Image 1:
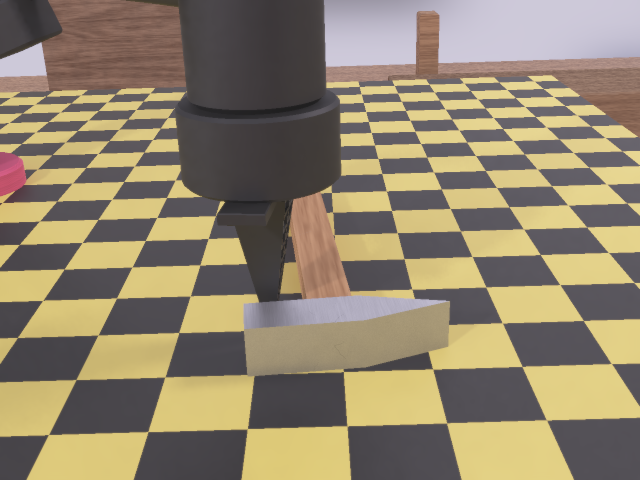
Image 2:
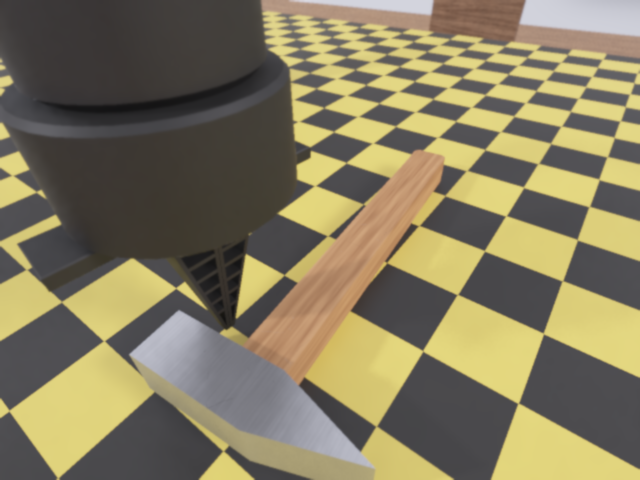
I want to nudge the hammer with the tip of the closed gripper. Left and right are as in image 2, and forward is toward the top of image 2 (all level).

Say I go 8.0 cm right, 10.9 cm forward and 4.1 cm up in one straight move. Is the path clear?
Yes.
